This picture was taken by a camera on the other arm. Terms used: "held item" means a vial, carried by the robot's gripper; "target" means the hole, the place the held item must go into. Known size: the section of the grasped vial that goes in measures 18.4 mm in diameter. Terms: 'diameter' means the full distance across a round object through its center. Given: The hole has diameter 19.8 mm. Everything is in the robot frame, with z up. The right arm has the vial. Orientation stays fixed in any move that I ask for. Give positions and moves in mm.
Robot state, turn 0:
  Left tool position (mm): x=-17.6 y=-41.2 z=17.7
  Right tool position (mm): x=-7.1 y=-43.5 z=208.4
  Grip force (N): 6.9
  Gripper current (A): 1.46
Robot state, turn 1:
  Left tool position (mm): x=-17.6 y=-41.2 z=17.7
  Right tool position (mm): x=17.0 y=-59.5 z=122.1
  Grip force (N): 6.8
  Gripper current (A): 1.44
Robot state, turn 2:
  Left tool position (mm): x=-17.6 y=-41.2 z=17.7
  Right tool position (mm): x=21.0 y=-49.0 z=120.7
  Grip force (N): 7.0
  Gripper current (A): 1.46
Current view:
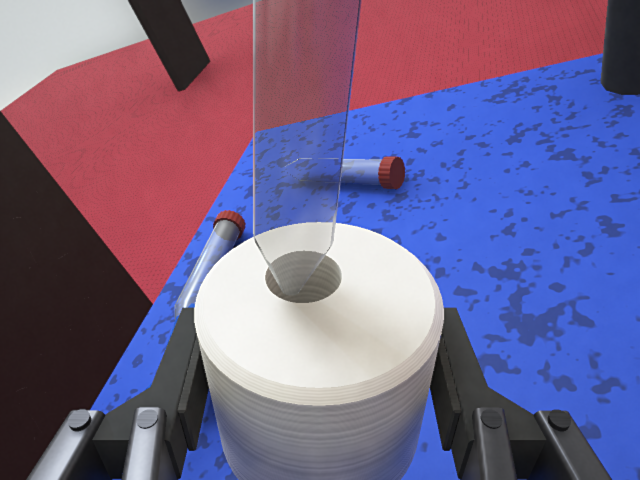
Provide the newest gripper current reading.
1.46 A
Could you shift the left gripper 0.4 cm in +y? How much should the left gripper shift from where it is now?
x=0.0 y=4.0 z=0.0
